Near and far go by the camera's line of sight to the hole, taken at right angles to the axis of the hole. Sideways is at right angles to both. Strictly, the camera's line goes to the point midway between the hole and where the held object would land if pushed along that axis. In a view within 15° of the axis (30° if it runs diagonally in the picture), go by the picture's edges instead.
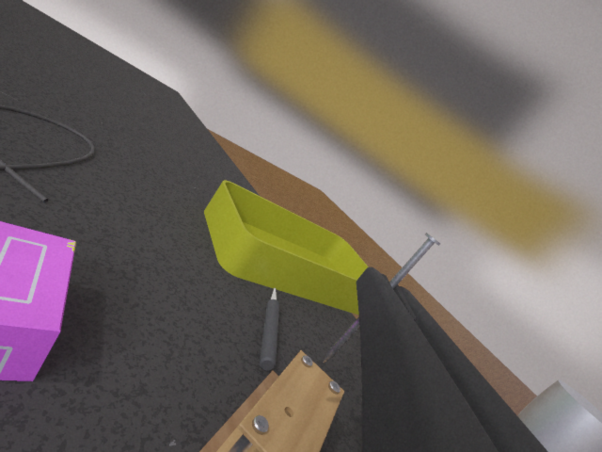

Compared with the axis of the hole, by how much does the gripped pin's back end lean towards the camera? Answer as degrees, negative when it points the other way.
-2
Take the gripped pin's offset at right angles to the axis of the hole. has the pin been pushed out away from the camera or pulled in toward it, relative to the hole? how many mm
pushed out away from the camera, 6 mm
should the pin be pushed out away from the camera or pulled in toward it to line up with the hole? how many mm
pulled in toward the camera, 6 mm
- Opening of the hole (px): [289, 411]
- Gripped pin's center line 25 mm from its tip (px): [364, 315]
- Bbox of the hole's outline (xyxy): [284, 406, 293, 417]
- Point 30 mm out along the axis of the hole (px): [336, 358]
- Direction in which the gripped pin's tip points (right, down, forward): [-0.59, 0.77, 0.22]
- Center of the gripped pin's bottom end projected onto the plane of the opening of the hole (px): [291, 399]
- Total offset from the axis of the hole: 0.6 cm
